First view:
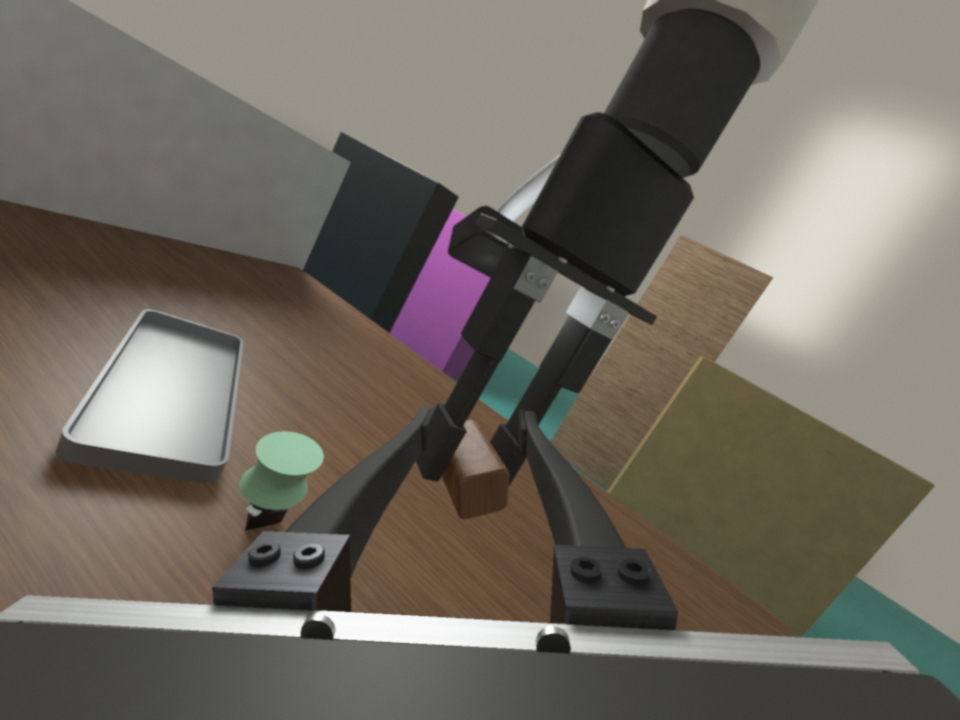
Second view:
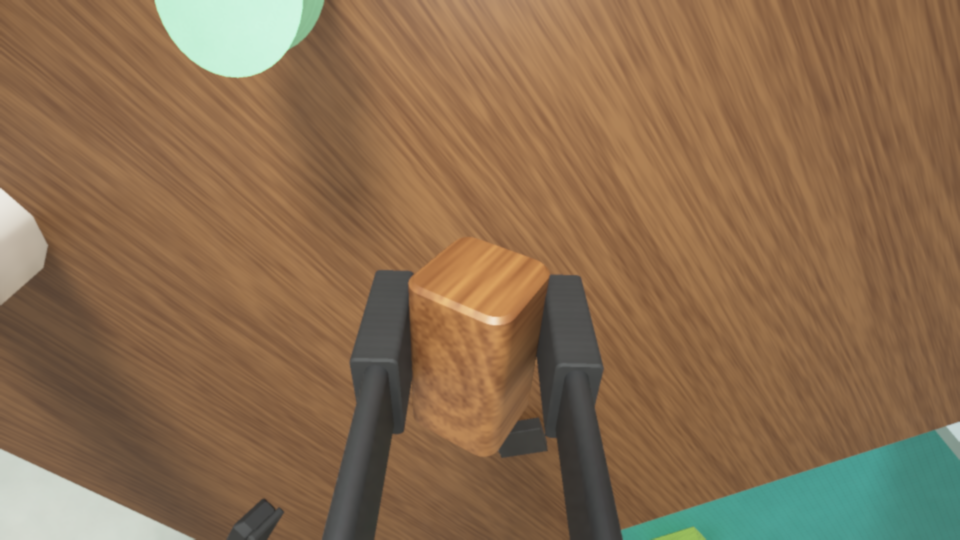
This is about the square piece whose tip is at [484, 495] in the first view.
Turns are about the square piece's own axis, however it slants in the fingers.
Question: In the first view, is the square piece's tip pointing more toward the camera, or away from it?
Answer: toward
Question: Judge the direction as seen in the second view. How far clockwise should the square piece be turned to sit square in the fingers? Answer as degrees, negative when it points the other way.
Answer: -30
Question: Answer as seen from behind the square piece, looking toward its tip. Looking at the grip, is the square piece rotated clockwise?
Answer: yes
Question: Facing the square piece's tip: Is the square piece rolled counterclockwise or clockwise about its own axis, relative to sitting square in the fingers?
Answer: counterclockwise
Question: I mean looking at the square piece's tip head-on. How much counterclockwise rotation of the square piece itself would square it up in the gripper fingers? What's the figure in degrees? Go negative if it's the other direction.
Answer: -30
